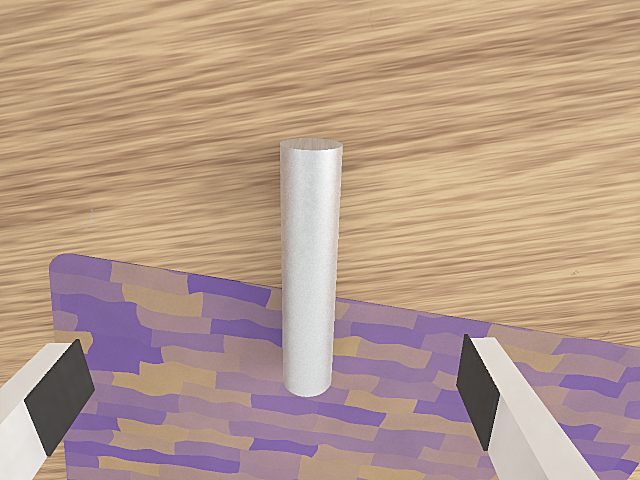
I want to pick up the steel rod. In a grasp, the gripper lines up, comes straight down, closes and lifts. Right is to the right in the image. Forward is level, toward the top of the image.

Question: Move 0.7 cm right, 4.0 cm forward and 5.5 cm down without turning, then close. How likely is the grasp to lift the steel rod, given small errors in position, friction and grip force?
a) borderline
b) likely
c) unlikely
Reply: a
